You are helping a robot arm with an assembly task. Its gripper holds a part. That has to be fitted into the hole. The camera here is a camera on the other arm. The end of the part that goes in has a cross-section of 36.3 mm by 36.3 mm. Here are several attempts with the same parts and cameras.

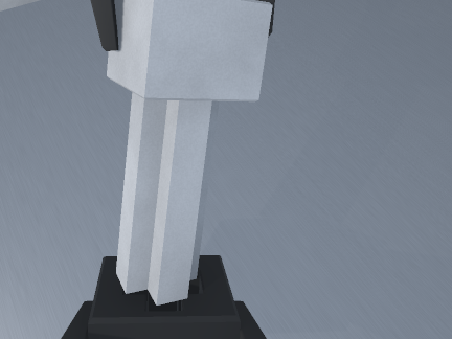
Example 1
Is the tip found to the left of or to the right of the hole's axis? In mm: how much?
3.5 mm left
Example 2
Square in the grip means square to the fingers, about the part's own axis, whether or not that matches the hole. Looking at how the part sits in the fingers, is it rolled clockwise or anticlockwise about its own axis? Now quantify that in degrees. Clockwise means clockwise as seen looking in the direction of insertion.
22 degrees anticlockwise
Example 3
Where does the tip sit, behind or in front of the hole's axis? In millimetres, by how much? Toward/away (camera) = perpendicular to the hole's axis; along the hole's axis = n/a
0.2 mm behind
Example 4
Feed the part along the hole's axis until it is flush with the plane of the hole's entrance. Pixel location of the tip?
(156, 281)

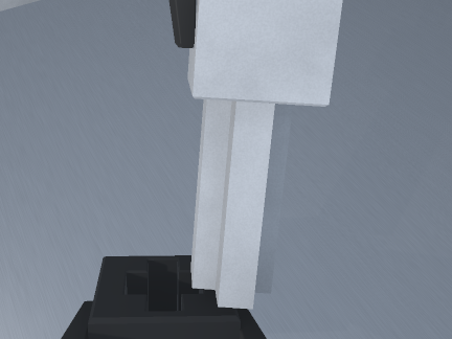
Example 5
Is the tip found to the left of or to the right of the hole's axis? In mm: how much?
31.6 mm right
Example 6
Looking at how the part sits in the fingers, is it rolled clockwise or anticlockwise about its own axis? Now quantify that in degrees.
13 degrees clockwise
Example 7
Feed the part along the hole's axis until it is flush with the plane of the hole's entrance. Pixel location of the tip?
(229, 283)

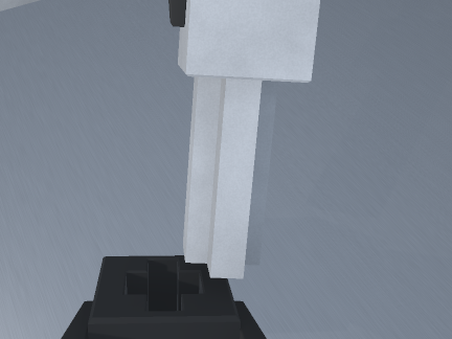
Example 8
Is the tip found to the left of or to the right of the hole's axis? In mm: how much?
27.6 mm right
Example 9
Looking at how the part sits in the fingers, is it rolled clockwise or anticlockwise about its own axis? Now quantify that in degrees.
0 degrees
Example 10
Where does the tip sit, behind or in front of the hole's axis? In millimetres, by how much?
10.7 mm behind
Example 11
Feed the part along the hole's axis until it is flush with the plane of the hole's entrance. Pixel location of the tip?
(219, 271)

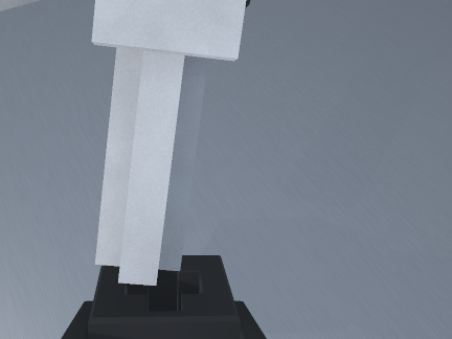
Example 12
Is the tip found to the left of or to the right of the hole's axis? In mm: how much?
11.8 mm left
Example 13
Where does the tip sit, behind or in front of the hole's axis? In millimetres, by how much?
12.0 mm in front
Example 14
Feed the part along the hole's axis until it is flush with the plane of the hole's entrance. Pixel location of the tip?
(138, 299)

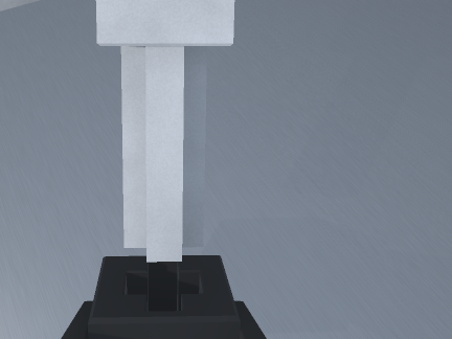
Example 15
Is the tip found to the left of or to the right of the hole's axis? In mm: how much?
0.2 mm left
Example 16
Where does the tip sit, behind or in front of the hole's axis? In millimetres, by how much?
0.0 mm
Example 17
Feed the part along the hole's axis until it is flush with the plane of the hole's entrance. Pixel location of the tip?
(163, 281)

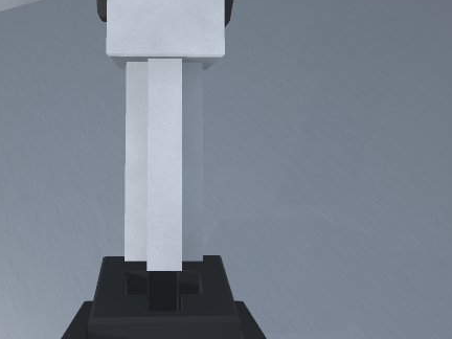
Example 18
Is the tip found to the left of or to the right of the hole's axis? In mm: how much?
0.1 mm left
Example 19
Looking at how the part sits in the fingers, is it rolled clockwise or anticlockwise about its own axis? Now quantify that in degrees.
0 degrees
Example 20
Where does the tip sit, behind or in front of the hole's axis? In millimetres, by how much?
0.2 mm in front
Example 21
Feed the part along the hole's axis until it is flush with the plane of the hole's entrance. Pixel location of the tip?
(163, 281)

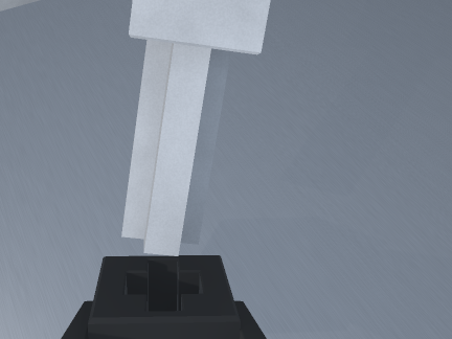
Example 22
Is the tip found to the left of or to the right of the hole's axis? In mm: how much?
1.9 mm left
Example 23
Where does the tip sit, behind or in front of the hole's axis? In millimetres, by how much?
3.6 mm behind
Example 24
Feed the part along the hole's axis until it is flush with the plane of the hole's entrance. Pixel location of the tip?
(159, 276)

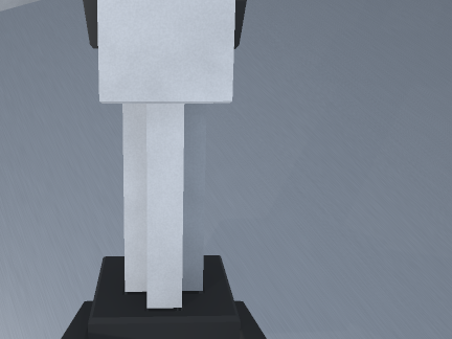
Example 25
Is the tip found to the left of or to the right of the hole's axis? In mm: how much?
0.0 mm
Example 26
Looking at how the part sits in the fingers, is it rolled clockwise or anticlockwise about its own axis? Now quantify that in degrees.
0 degrees
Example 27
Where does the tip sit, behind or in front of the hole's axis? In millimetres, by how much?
0.0 mm
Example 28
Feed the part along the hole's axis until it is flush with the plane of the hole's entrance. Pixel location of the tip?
(163, 281)
